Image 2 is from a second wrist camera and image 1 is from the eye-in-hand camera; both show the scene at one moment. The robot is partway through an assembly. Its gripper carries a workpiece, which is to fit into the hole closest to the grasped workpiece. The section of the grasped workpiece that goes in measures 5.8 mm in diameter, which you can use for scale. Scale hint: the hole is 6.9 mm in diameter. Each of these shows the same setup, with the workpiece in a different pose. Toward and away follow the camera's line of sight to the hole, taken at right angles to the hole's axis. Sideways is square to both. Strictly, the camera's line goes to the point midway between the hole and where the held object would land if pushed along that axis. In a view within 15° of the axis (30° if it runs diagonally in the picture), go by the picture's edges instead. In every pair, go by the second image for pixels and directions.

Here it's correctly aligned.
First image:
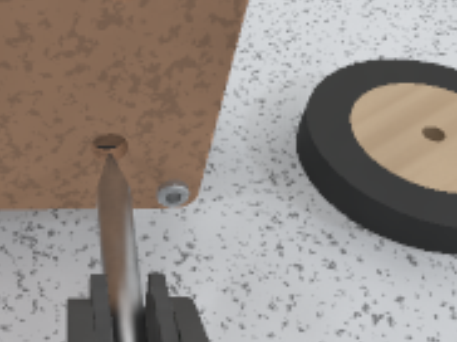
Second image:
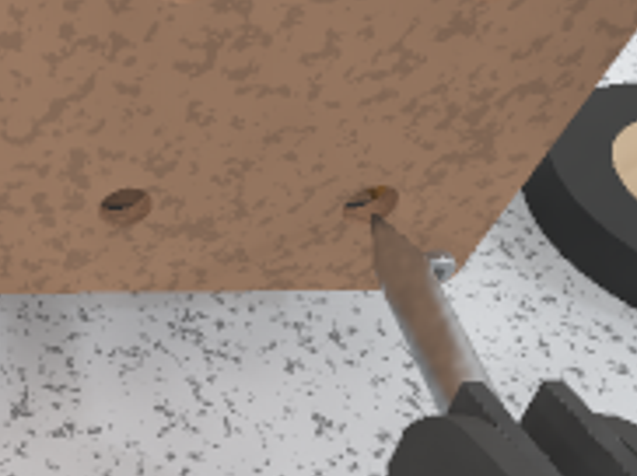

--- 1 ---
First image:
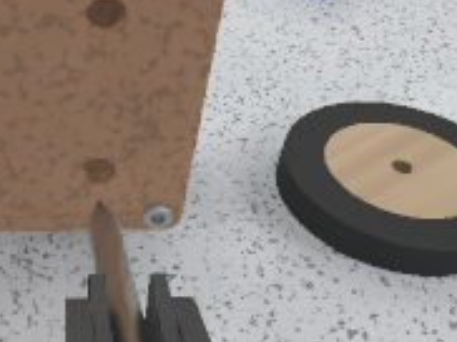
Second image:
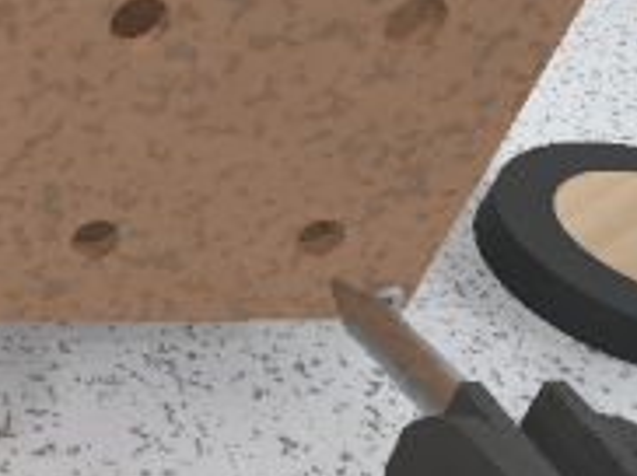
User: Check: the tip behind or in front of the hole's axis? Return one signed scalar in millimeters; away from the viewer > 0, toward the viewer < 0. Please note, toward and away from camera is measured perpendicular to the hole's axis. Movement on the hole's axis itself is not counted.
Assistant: 1
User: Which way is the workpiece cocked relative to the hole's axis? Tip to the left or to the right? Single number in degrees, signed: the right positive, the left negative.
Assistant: -10
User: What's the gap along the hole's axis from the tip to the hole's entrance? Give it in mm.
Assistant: 7 mm
